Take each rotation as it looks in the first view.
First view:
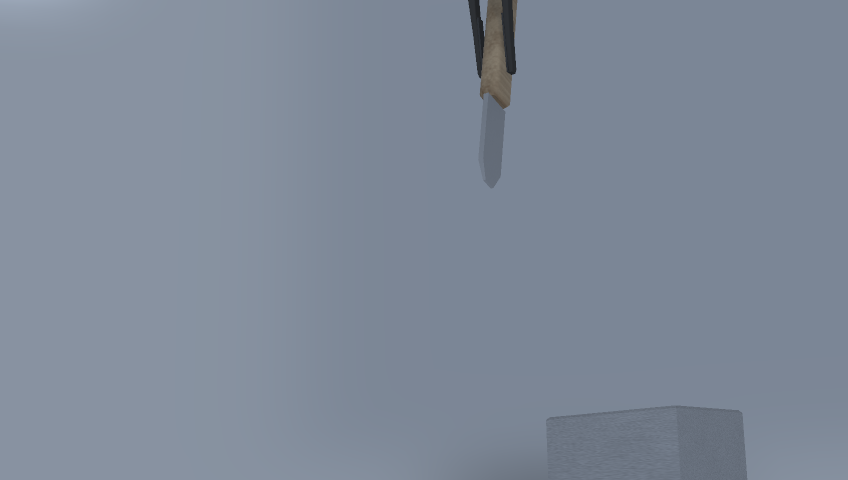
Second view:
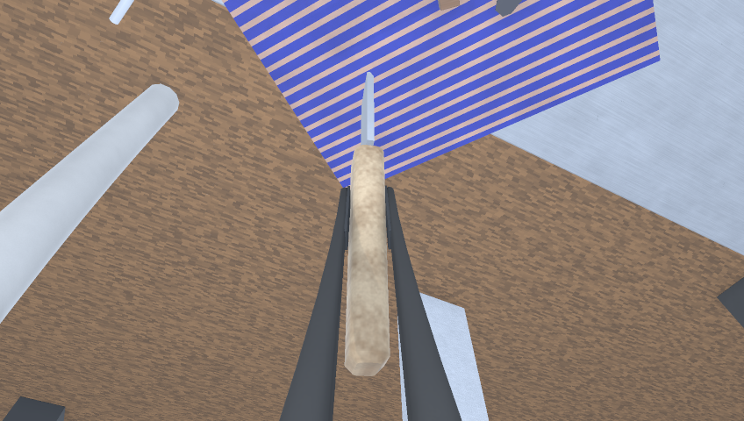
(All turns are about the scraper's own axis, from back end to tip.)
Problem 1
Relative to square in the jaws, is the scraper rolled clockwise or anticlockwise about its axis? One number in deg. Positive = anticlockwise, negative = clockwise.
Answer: 9
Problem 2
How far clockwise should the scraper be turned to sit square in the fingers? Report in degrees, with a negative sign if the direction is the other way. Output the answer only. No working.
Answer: 9
